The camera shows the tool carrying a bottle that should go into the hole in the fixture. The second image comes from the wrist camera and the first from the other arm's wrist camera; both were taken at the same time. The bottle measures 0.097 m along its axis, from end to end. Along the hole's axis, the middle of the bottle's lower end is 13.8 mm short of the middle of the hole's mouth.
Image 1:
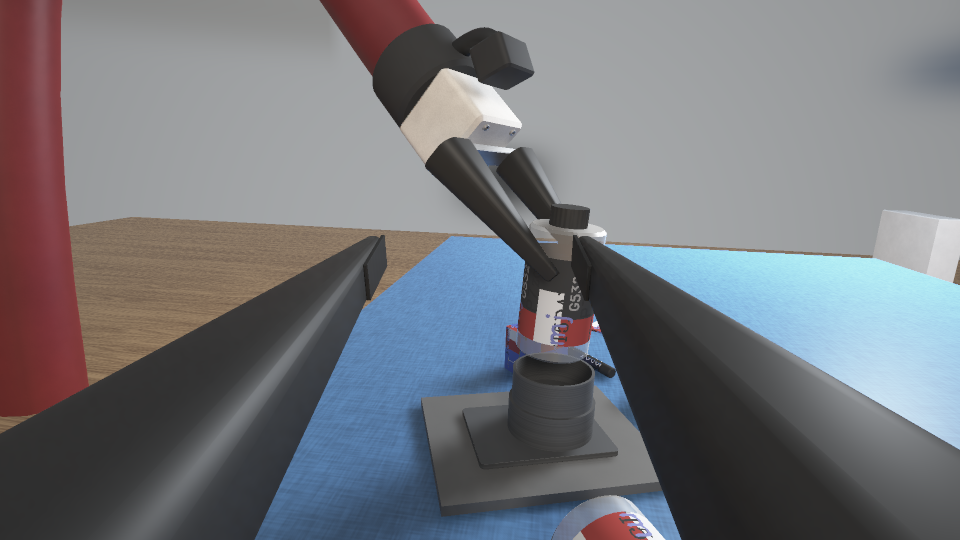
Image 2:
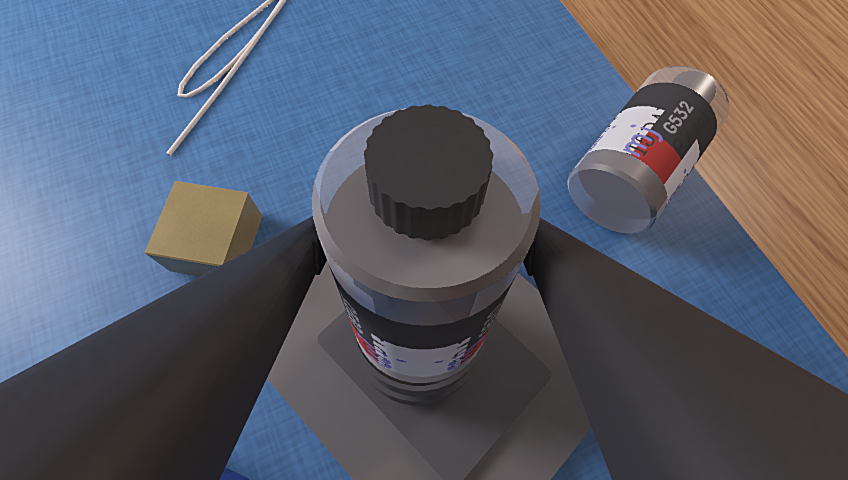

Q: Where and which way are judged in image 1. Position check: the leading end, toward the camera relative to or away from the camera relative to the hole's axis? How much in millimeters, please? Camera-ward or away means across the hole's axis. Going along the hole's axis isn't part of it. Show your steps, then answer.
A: Image 1: leading end at (551, 348), hole at (553, 368)
Image 2: leading end at (420, 316), hole at (418, 318)
Let g be the gap along the axis, d the offset away from image 1's camera, and s the offset to the right in image 1
s ≈ -2.5 mm
In image 1 it looks 12.9 mm out along the axis: 0.91 g + 0.41 d = 12.9
In image 2 it looks 0.5 mm across the axis (right is positive): -0.89 d - 0.46 s = 0.5
Solving: g = 13.8 mm, d = 0.7 mm
Final answer: Away, 0.7 mm
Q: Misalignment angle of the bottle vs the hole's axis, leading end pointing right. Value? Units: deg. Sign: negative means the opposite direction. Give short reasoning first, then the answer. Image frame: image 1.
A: Leading end at (551, 348)
50 mm back along its center line: (560, 278)
If it were straight, that would be at (555, 277)
The difference has a component of 5.0 px right
At about 1.54 px/mm, that's 5.0 / 1.54 = 3.2 mm
Its rear end leans asin(3.2 / 50) = 4° that way, so its leading end points left
Final answer: -4
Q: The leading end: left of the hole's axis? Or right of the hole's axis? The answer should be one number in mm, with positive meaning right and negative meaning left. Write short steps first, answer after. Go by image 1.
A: Leading end at (551, 348), hole at (553, 368)
Gap along the axis ≈ 13.8 mm
Pushed straight in, it lands at (549, 367)
Its miss has a component of 3.7 px left
Scale that way ≈ 1.48 px/mm
Offset = 3.7 / 1.48 = 2.5 mm
Final answer: -2.5
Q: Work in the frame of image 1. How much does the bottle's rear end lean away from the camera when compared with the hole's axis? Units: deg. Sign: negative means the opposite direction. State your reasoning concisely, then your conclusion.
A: If it were straight, the bottle would be seen about 68° from end-on
It's seen about 67° from end-on
Its rear end leans 68 - 67 = 1° toward the camera, so its leading end points away from the camera
Final answer: -1
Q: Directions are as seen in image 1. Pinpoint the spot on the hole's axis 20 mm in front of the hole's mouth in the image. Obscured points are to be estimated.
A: (555, 340)
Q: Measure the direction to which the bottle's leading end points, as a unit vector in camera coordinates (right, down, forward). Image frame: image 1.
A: [-0.09, 0.96, 0.26]
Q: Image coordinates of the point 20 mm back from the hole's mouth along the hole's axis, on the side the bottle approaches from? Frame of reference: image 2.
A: (419, 305)
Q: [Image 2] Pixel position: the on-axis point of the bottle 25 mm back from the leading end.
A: (421, 291)
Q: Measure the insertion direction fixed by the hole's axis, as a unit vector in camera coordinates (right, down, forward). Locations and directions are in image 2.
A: [-0.03, 0.39, 0.92]
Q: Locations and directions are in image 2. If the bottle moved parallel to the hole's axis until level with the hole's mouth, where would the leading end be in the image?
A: (419, 324)
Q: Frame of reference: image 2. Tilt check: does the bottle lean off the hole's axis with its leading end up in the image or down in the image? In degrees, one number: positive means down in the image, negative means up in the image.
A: +4
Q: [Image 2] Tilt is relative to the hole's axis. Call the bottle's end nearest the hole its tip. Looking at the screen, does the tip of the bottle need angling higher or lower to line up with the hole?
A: Higher
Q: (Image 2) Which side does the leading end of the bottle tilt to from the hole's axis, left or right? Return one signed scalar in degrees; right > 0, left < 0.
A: 0
